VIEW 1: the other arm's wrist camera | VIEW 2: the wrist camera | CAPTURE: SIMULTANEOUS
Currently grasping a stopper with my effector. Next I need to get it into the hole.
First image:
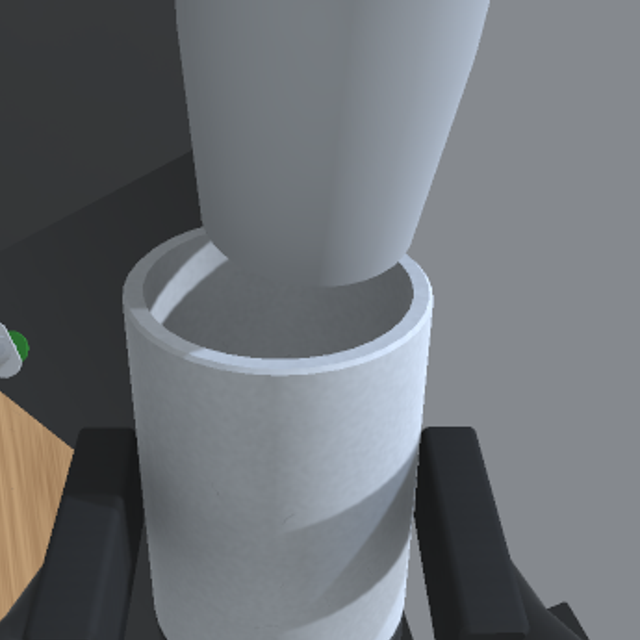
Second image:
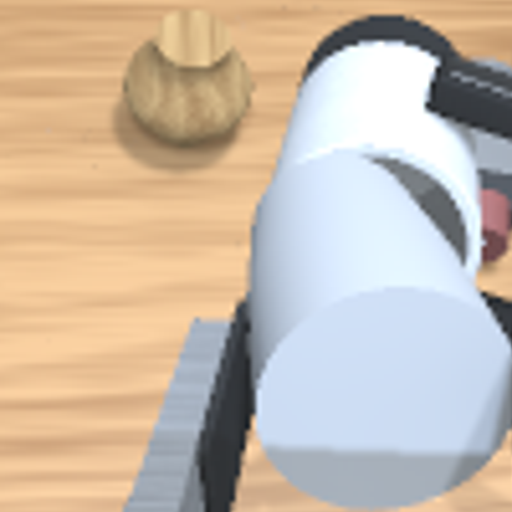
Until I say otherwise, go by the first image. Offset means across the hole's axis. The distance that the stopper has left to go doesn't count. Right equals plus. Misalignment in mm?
2.8 mm

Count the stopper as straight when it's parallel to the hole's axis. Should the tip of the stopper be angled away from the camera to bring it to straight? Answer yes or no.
no

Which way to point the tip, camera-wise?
Toward the camera.

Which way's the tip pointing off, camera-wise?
Away from the camera.

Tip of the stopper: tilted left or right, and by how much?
Left by 4°

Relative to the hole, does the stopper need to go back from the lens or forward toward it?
Forward toward the lens, 5.8 mm.
